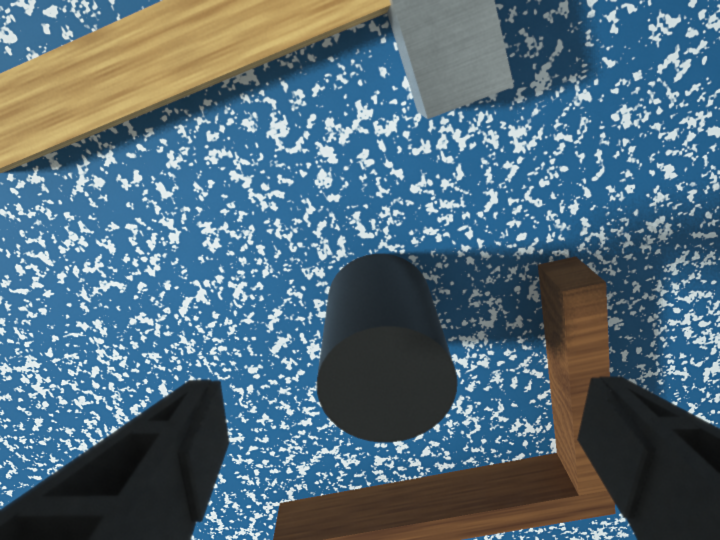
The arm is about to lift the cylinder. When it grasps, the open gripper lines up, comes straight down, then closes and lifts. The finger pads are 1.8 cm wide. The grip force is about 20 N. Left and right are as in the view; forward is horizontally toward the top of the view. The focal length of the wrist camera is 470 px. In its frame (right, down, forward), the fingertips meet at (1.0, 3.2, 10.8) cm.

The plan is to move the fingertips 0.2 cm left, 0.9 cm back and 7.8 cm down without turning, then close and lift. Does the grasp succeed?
Yes.

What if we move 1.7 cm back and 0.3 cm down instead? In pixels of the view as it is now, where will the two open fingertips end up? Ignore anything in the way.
(237, 459) and (566, 457)

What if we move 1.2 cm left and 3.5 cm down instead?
(215, 334) and (490, 331)

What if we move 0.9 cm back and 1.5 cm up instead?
(211, 495) and (607, 492)

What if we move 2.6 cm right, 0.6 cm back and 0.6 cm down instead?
(340, 414) and (671, 412)

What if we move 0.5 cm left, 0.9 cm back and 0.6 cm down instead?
(214, 426) and (544, 423)

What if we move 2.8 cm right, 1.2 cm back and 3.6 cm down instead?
(349, 365) and (613, 363)

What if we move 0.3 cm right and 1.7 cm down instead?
(253, 370) and (565, 367)
